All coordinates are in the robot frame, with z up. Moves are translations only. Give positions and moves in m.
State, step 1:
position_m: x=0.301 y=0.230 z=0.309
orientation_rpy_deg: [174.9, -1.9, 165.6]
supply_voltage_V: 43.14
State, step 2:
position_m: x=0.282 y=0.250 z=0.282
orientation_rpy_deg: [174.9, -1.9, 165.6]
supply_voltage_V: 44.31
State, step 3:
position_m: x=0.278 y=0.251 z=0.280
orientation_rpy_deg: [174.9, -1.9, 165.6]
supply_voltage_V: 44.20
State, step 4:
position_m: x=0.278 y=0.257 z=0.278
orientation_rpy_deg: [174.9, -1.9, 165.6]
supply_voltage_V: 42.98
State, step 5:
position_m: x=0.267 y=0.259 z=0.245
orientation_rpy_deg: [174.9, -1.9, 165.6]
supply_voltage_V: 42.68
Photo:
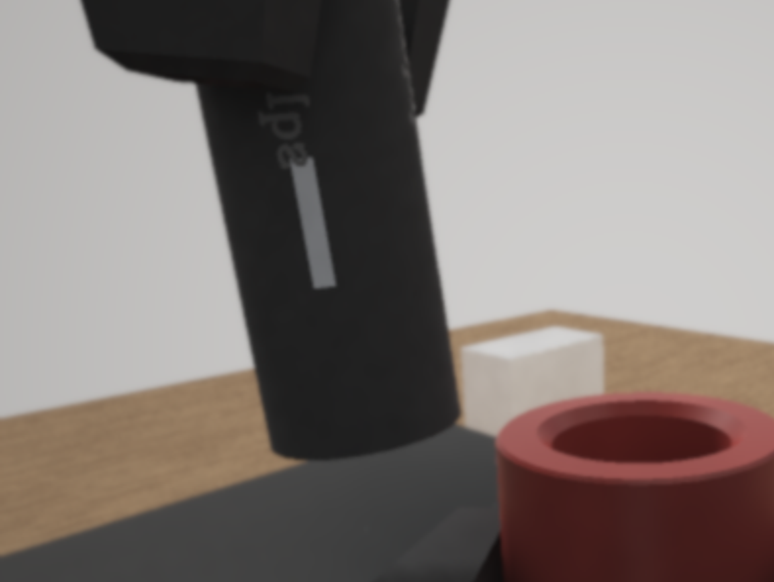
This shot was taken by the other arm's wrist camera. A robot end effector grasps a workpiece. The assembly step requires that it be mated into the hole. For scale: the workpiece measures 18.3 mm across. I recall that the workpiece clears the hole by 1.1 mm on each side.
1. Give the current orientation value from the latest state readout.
[174.9, -1.9, 165.6]
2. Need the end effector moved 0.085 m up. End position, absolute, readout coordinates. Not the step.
x=0.267 y=0.259 z=0.330
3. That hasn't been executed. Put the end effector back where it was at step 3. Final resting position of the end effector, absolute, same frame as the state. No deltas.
x=0.278 y=0.251 z=0.280
